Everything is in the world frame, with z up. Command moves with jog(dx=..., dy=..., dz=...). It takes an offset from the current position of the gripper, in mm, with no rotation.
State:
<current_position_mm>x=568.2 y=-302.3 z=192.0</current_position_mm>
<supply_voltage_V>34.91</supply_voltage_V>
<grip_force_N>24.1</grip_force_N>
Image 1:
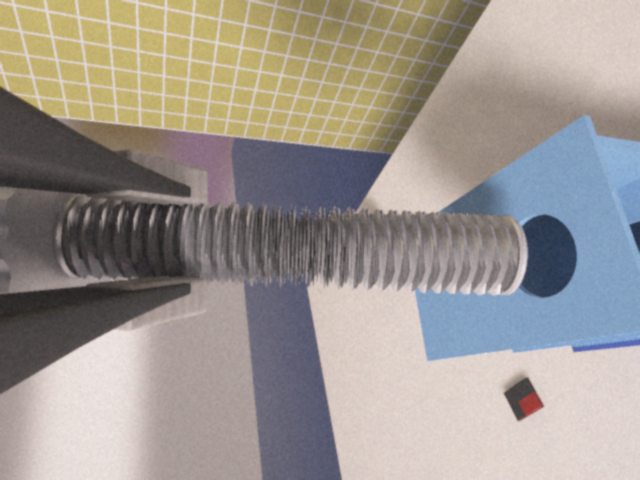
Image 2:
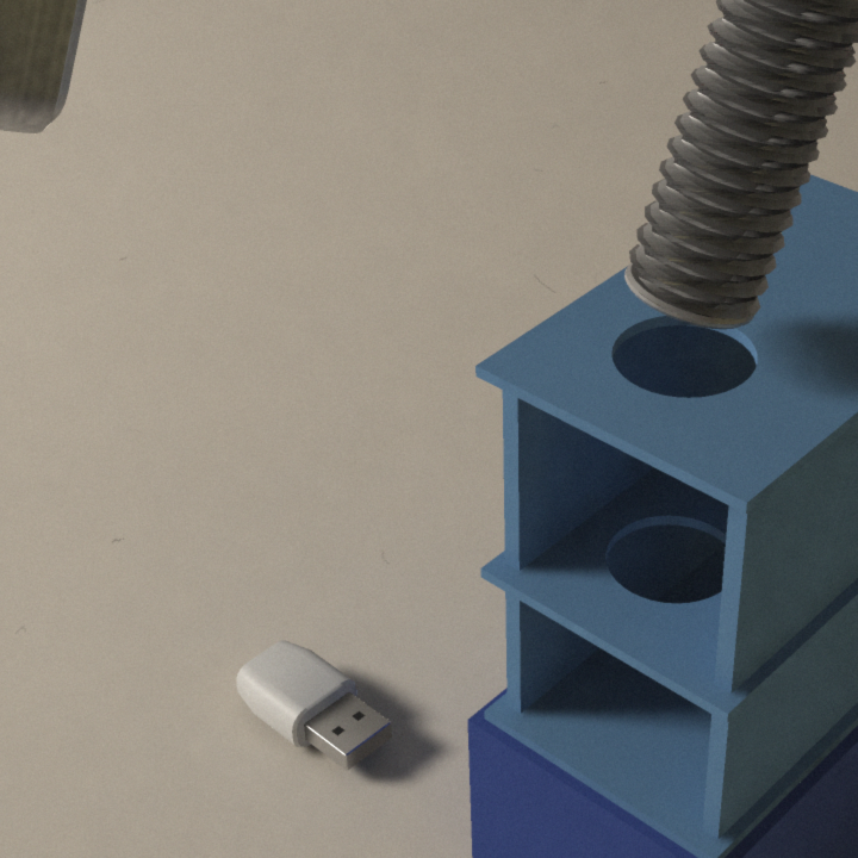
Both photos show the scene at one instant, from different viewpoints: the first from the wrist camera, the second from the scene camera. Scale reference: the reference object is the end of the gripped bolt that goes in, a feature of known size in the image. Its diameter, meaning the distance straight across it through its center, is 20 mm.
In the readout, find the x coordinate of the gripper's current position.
568.2 mm

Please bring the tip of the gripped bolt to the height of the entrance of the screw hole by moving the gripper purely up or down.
jog(dx=0.0, dy=0.0, dz=-9.9)

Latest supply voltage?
34.91 V
